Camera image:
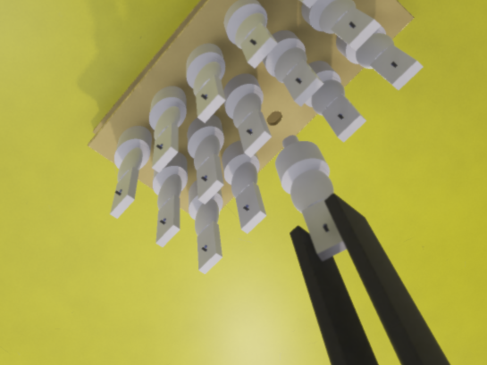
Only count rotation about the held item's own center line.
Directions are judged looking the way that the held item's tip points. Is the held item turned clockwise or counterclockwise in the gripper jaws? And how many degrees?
17 degrees clockwise
